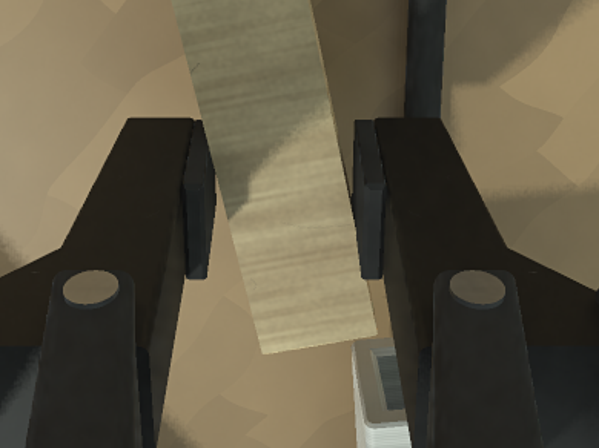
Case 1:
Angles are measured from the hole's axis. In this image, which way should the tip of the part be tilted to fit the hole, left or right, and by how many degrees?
Left, 8 degrees
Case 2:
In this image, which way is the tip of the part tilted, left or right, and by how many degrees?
Right, 8 degrees
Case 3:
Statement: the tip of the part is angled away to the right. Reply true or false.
true
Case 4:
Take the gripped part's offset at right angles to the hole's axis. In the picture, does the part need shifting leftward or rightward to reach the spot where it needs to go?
It needs shifting rightward.
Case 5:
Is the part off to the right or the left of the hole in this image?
The left
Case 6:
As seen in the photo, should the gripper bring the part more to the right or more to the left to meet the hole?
It should bring it more to the right.
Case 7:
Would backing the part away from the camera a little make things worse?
No
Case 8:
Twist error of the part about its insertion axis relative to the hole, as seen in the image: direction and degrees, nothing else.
clockwise 2°
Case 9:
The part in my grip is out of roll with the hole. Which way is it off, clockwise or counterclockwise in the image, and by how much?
Clockwise, by 2°.
